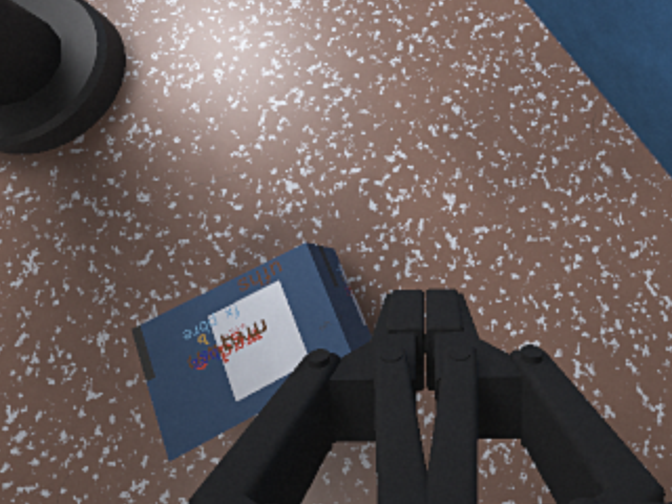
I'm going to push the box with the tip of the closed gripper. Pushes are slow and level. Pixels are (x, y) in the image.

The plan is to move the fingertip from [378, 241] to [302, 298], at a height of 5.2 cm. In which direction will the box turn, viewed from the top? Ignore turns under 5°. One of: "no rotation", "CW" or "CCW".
no rotation
